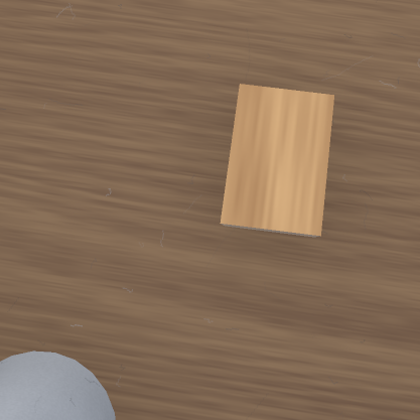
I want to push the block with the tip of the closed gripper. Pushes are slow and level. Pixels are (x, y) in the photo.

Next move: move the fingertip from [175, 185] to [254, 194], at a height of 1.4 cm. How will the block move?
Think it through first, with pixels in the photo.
In the photo, it goes mostly right.
The center of mass is at [278, 162].
The push's line passes below the center of mass.
Pushing right, below the center of mass, turns it counterclockwise.
Answer: It slides, and turns counterclockwise by about 30° (seen from above).
